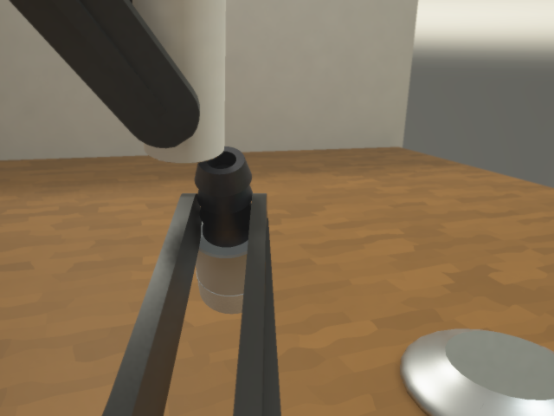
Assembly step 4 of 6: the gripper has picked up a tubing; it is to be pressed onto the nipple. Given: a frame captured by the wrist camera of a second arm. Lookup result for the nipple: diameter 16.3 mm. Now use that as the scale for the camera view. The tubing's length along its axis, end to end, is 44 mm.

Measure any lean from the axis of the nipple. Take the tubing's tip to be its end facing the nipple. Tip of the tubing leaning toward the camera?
Yes
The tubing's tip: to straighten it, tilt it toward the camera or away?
Away, by 13°.
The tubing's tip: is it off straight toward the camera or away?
Toward, by 13°.
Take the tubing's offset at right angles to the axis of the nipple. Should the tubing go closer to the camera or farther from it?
Closer
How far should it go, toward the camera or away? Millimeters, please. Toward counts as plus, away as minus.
+2.3 mm
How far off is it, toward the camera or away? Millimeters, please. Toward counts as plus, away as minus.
-2.3 mm
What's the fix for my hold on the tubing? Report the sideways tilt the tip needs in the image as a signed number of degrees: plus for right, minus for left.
6°
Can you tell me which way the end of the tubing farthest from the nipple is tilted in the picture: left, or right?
Right
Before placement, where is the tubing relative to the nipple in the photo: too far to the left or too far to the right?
It's too far to the left.
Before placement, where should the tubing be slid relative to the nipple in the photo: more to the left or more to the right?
It should be slid more to the right.
